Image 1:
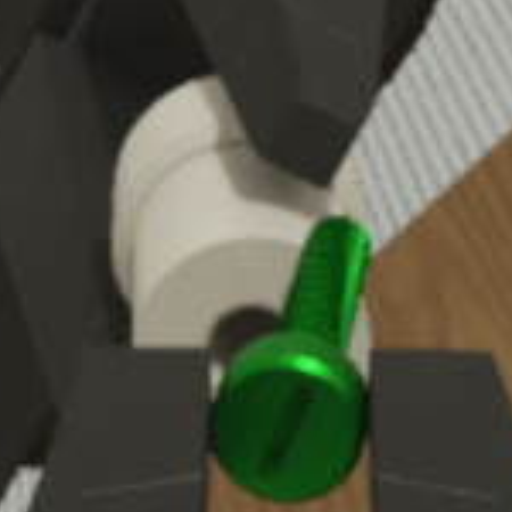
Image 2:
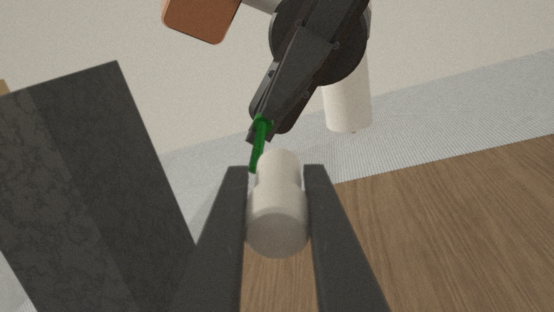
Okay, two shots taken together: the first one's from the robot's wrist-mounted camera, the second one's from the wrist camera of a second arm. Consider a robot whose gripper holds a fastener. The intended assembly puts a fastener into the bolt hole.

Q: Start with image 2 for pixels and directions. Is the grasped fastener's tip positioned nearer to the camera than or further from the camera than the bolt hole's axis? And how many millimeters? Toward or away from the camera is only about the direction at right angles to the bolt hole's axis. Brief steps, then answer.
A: Image 2: tip at (253, 169), bolt hole at (278, 167)
Image 1: tip at (338, 245), bolt hole at (252, 351)
Let g be the gap along the axis, d the offset away from image 2's camera, and s the offset to the right in image 2
s ≈ -8.1 mm
In image 2 it looks -1.2 mm out along the axis: 0.52 g - 0.86 d - 0.05 s = -1.2
In image 1 it looks -5.6 mm out along the axis: 0.34 g + 0.45 d + 0.83 s = -5.6
Solving: g = 0.5 mm, d = 2.1 mm
Final answer: Further, 2.1 mm
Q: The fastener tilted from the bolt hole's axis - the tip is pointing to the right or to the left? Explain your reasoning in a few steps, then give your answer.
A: Tip at (253, 169)
30 mm back along its center line: (263, 120)
If it were straight, that would be at (259, 129)
The difference has a component of 3.8 px to the right
At about 2.58 px/mm, that's 3.8 / 2.58 = 1.5 mm
Its back end leans asin(1.5 / 30) = 3° that way, so its tip points to the left
Final answer: Left
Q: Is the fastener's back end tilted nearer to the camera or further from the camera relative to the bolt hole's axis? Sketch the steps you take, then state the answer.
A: Tip at (253, 169)
30 mm back along its center line: (263, 120)
If it were straight, that would be at (259, 129)
The difference has a component of 9.9 px nearer to the camera
At about 2.33 px/mm, that's 9.9 / 2.33 = 4.2 mm
Its back end leans asin(4.2 / 30) = 8° that way, so its tip points further from the camera
Final answer: Nearer
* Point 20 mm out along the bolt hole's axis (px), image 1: (266, 482)
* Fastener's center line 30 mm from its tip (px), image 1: (286, 430)
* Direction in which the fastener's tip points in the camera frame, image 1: [0.07, -0.30, 0.95]
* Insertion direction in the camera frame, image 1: [-0.08, -0.31, 0.95]
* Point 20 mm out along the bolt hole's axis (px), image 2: (279, 139)
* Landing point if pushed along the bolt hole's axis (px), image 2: (253, 170)
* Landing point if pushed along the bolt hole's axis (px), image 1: (337, 243)
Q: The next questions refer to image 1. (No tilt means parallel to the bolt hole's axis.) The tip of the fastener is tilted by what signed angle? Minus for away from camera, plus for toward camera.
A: -2°
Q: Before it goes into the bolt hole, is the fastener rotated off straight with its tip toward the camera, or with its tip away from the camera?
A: It's rotated with its tip away from the camera.
